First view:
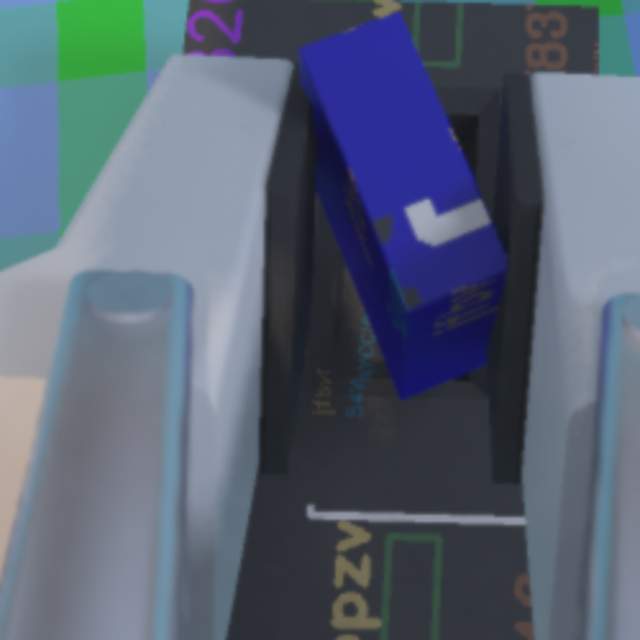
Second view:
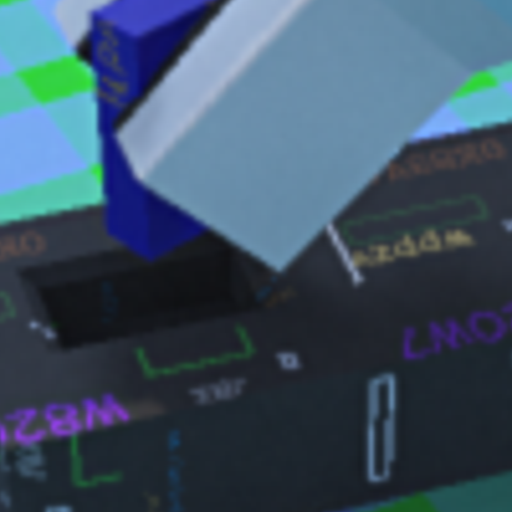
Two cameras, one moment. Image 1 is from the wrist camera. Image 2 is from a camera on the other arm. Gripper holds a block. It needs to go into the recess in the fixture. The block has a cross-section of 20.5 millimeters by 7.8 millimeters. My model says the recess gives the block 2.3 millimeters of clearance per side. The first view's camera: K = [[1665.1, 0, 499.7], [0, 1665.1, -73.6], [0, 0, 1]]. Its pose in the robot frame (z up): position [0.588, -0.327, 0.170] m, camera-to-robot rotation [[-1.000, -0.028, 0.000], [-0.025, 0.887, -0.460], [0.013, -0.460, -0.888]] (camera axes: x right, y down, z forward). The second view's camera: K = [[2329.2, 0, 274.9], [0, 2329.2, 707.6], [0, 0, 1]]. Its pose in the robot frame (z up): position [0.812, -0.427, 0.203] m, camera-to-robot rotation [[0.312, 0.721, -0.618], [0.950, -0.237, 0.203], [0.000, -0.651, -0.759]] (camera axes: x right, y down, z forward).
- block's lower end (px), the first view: (397, 269)
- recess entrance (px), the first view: (406, 234)
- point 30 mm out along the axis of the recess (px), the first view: (391, 116)
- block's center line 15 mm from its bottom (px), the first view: (400, 215)
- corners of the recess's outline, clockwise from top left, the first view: (347, 103), (478, 107), (469, 376), (327, 372)
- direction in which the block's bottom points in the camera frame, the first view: [-0.07, 0.46, 0.89]
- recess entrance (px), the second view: (148, 286)
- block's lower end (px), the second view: (193, 212)
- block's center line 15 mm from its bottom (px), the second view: (188, 100)
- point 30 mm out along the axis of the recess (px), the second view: (137, 73)
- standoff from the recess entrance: 9.7 mm
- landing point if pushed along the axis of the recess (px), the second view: (196, 277)
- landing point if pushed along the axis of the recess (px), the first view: (402, 299)
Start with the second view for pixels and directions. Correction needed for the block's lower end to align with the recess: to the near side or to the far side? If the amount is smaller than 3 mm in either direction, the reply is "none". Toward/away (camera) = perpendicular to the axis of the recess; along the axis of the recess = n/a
none
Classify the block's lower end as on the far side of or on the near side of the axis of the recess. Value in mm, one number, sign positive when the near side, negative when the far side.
-1.5
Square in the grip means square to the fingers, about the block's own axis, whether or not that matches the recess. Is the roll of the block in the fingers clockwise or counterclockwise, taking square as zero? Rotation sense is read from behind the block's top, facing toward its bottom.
counterclockwise
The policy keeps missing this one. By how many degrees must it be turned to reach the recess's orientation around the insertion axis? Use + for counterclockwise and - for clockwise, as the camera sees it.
-25°
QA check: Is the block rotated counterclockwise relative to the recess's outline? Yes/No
Yes
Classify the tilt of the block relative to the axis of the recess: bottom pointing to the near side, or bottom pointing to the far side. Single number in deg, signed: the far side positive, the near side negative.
-3
